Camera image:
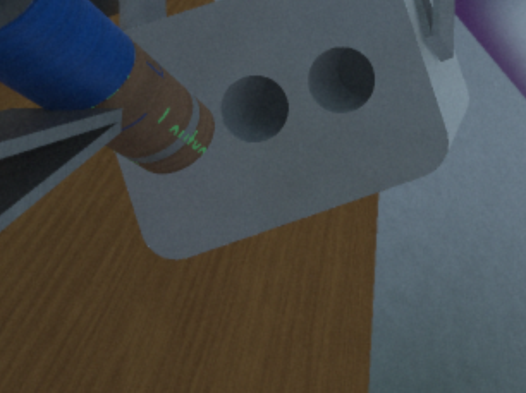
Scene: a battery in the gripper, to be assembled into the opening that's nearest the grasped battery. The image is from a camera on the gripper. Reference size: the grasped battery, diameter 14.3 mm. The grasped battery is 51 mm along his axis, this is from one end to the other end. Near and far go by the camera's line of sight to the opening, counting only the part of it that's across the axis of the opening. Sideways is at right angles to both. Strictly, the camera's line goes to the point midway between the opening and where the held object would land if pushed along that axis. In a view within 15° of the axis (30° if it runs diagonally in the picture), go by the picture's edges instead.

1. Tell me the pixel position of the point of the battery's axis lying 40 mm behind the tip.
x=36, y=32
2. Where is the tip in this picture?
x=175, y=136
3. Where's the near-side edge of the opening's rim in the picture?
x=286, y=96
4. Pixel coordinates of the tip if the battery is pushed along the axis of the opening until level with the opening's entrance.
x=228, y=115
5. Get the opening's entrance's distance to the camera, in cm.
15.7 cm
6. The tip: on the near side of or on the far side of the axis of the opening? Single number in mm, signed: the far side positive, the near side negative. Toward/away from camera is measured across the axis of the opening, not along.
5.8
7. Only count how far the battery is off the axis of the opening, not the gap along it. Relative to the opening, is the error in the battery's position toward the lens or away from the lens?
Away from the lens
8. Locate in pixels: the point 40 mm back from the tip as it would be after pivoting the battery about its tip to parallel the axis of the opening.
x=3, y=205
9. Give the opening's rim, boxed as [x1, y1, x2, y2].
[220, 75, 288, 142]
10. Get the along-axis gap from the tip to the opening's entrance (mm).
21.9 mm
